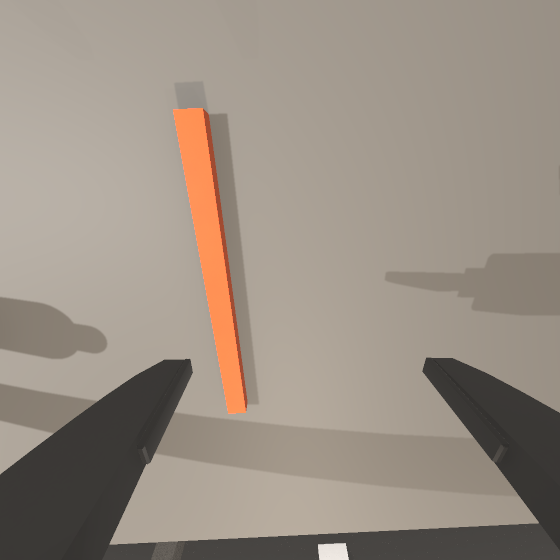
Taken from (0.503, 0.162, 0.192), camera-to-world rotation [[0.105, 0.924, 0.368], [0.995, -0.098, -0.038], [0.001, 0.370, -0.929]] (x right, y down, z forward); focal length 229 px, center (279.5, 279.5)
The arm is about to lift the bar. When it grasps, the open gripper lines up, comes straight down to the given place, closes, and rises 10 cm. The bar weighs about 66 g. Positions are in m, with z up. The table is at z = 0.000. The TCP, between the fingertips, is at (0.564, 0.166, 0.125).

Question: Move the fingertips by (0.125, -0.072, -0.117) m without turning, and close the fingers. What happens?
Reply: It's held firmly, and lifts cleanly.

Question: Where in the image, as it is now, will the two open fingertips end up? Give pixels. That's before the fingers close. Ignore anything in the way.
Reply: (193, 384) and (274, 383)

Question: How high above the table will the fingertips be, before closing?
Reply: 0.007 m

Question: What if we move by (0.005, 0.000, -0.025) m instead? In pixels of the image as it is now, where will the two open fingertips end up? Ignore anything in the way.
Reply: (213, 336) and (391, 335)

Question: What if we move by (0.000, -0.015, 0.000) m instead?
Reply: (153, 368) and (383, 367)
